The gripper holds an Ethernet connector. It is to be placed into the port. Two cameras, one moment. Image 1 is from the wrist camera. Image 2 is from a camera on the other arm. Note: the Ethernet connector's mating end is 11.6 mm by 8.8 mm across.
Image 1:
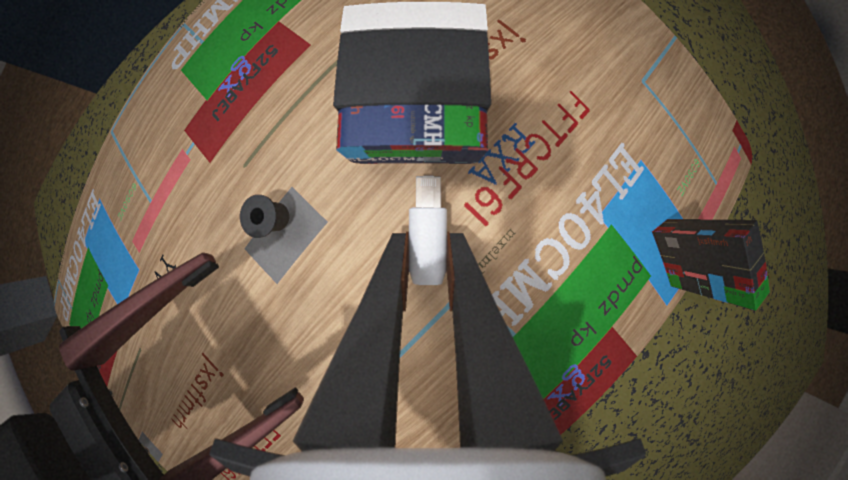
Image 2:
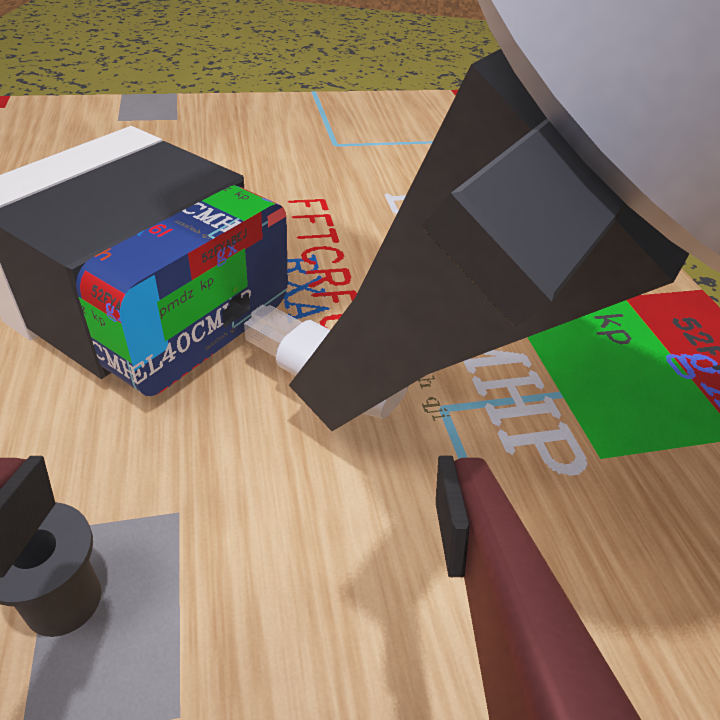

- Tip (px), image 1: [428, 177]
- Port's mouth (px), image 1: [428, 159]
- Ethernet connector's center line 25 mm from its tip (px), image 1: [427, 229]
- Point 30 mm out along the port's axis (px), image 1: [428, 221]
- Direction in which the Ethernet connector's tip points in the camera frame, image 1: [0.01, -1.00, -0.06]
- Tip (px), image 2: [257, 321]
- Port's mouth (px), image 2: [236, 310]
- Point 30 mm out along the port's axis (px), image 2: [310, 351]
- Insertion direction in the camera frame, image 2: [-0.81, -0.44, 0.38]
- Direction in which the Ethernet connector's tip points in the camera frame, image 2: [-0.81, -0.44, 0.38]
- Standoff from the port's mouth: 8.8 mm
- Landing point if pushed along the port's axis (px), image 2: [236, 310]
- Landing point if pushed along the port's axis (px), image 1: [428, 159]
